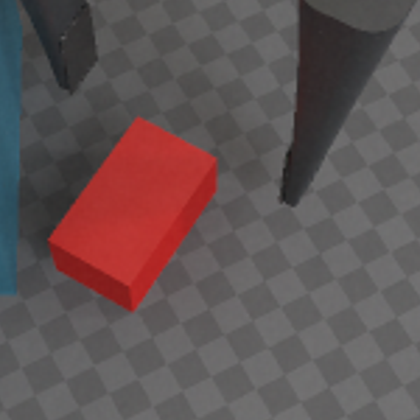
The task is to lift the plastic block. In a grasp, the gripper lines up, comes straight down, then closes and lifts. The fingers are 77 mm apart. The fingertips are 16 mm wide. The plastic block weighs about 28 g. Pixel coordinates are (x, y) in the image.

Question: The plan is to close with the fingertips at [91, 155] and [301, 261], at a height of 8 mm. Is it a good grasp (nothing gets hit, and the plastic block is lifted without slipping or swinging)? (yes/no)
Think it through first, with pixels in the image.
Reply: Way in: clear.
The fingers overlap it by 13 mm from their tips.
Width at the pads: 31 mm
Once gripped, the pads press on it about 5° from head-on.
Weight: about 28 g
Center of mass: [135, 214], 12 mm horizontally from the middle of where it's gripped
The pads can hold that.
Answer: yes
